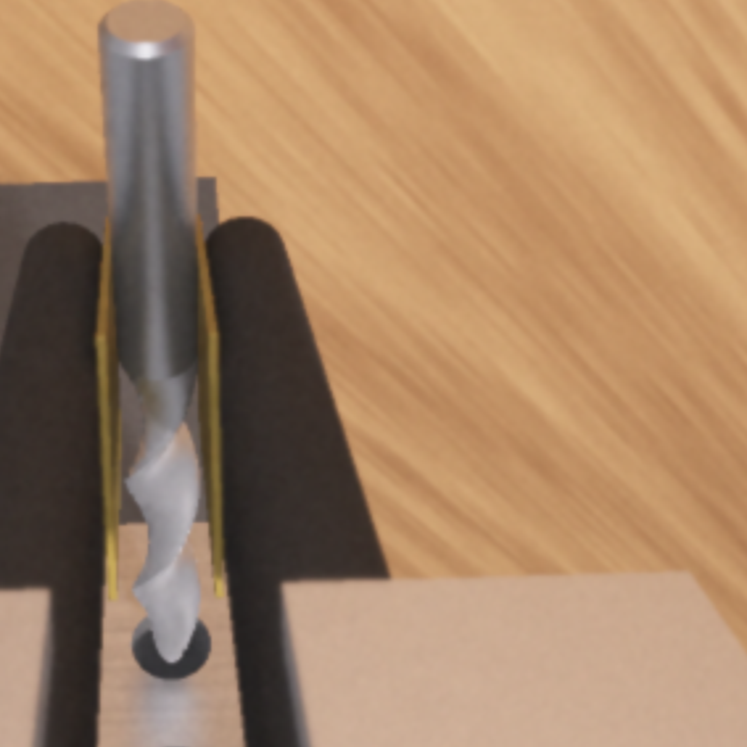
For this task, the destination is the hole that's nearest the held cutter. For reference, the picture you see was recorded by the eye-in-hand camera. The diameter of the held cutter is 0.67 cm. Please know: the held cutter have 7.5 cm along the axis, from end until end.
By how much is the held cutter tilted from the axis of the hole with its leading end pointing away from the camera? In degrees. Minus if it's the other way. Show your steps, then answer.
If it were straight, the held cutter would be seen about 33° from end-on
It's seen about 32° from end-on
Its back end leans 33 - 32 = 1° toward the camera, so its leading end points away from the camera
So: 1

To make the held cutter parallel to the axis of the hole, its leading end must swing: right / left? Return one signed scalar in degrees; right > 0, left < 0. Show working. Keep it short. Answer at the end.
Leading end at (167, 633)
50 mm back along its center line: (154, 277)
If it were straight, that would be at (155, 274)
The difference has a component of 0.6 px left
At about 12.73 px/mm, that's 0.6 / 12.73 = 0.0 mm
Its back end leans asin(0.0 / 50) = 0° that way
So: 0

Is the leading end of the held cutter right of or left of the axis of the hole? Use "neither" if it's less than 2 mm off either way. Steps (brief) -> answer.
Leading end at (167, 633), hole at (171, 643)
Gap along the axis ≈ 2.7 mm
Pushed straight in, it lands at (168, 648)
Its miss has a component of 3.1 px left
Scale that way ≈ 9.89 px/mm
Offset = 3.1 / 9.89 = 0.3 mm
So: neither
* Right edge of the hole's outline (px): (211, 642)
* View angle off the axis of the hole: 32°
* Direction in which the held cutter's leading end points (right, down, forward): [0.04, 0.76, 0.65]
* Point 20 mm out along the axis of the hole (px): (167, 523)
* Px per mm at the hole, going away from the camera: 8.7
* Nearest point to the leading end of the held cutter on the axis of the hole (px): (170, 628)
